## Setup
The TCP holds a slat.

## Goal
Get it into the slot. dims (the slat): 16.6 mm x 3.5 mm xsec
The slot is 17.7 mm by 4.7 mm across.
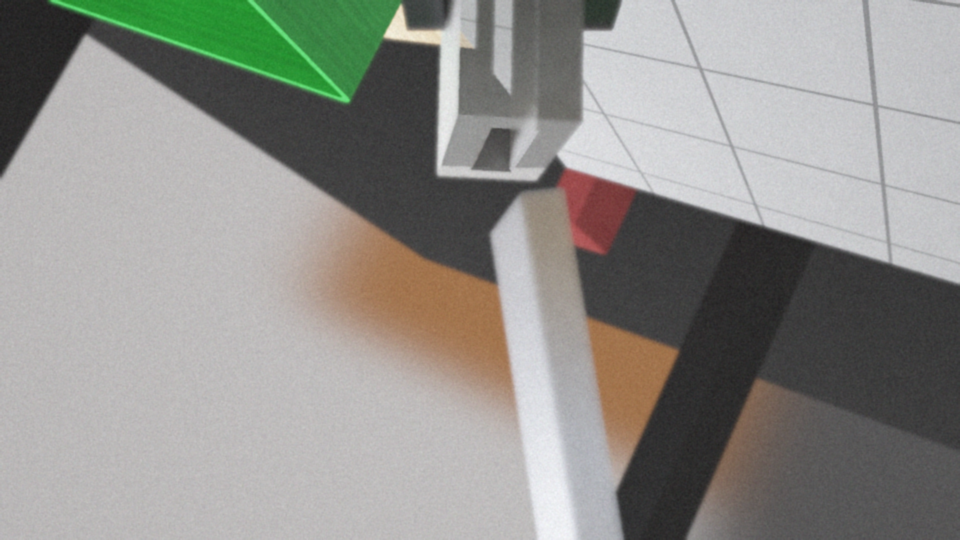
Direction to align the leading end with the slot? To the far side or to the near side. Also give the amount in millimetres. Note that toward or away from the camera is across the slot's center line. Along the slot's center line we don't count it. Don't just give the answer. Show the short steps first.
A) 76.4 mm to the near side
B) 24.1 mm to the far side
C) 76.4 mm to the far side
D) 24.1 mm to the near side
Leading end at [523, 211], slot at [501, 151]
Gap along the axis ≈ 12.0 mm
Pushed straight in, it lands at [525, 79]
Its miss has a component of 71.5 px to the near side
Scale that way ≈ 2.97 px/mm
Offset = 71.5 / 2.97 = 24.1 mm
Final answer: B
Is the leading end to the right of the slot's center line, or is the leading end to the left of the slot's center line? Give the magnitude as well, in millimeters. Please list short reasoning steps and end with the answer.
Leading end at [523, 211], slot at [501, 151]
Gap along the axis ≈ 12.0 mm
Pushed straight in, it lands at [525, 79]
Its miss has a component of 22.1 px right
Scale that way ≈ 9.78 px/mm
Offset = 22.1 / 9.78 = 2.3 mm
Final answer: right, 2.3 mm
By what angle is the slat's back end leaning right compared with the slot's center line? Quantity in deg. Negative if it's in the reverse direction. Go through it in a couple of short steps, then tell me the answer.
Leading end at [523, 211]
20 mm back along its center line: [560, 441]
If it were straight, that would be at [519, 444]
The difference has a component of 41.0 px right
At about 11.89 px/mm, that's 41.0 / 11.89 = 3.4 mm
Its back end leans asin(3.4 / 20) = 10° that way, so its leading end points left
Final answer: 10
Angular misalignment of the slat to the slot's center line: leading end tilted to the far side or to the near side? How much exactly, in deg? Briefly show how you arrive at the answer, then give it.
If it were straight, the slat would be seen about 78° from end-on
It's seen about 80° from end-on
Its back end leans 80 - 78 = 2° to the far side, so its leading end points to the near side
Final answer: near side, 2°
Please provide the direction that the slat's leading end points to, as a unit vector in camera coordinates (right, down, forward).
[-0.15, -0.98, 0.12]
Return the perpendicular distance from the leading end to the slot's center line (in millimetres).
24.2 mm
